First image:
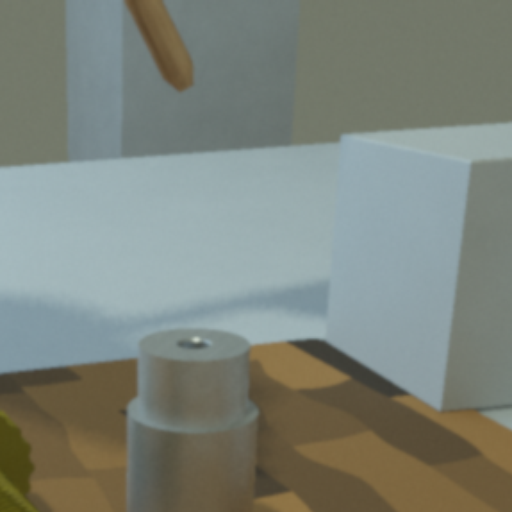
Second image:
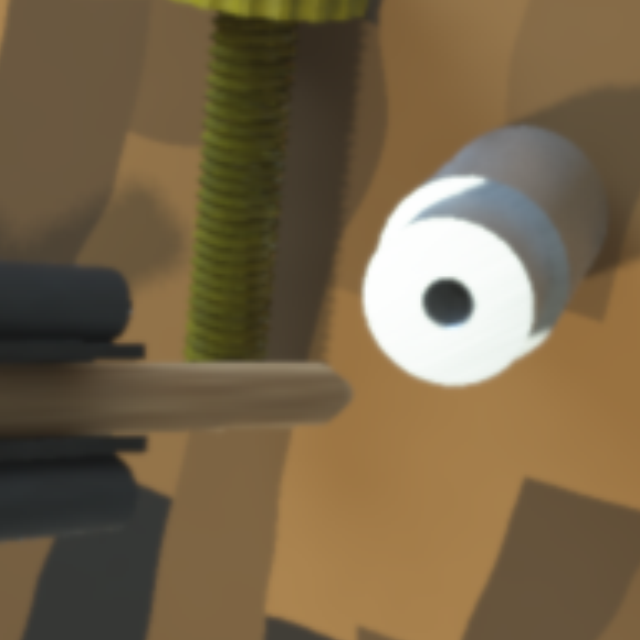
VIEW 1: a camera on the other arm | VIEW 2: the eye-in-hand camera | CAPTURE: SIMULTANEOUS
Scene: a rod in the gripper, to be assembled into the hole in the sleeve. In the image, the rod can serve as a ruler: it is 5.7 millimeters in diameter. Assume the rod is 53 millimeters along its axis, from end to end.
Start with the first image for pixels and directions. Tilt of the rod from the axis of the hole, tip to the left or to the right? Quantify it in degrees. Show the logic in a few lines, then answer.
Tip at (186, 88)
10 mm back along its center line: (160, 35)
If it were straight, that would be at (188, 27)
The difference has a component of 27.7 px to the left
At about 5.94 px/mm, that's 27.7 / 5.94 = 4.7 mm
Its rear end leans asin(4.7 / 10) = 28° that way, so its tip points to the right
So: Right, 28°
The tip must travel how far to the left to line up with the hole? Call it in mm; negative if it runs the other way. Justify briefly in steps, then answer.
Tip at (186, 88), hole at (193, 343)
Gap along the axis ≈ 44.9 mm
Pushed straight in, it lands at (181, 336)
Its miss has a component of 12.9 px to the left
Scale that way ≈ 5.42 px/mm
Offset = 12.9 / 5.42 = 2.4 mm
So: -2.4
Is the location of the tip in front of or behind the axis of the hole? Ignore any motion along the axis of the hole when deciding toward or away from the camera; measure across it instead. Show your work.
The first image: tip at (186, 88), hole at (193, 343)
The second image: tip at (341, 393), hole at (448, 303)
Let g be the gap along the axis, d the offset away from the first image's camera, and s the offset to the right in the first image
s ≈ -2.4 mm
In the first image it looks 44.2 mm out along the axis: 0.96 g + 0.3 d = 44.2
In the second image it looks 12.8 mm out along the axis: 0.38 g - 0.93 d + 0.01 s = 12.8
Solving: g = 44.6 mm, d = 4.5 mm
So: Behind
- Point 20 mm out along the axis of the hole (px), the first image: (196, 236)
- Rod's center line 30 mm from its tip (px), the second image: (99, 398)
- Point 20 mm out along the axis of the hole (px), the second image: (403, 357)
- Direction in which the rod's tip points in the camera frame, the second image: [0.57, -0.04, 0.82]
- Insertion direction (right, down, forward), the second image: [0.23, -0.37, 0.90]
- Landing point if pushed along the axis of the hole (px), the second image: (454, 263)
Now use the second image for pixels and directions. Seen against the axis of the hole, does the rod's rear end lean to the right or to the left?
Left
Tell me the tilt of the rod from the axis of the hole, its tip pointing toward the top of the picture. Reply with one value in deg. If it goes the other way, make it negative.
-16
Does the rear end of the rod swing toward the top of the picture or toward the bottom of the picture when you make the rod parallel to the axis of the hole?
Down
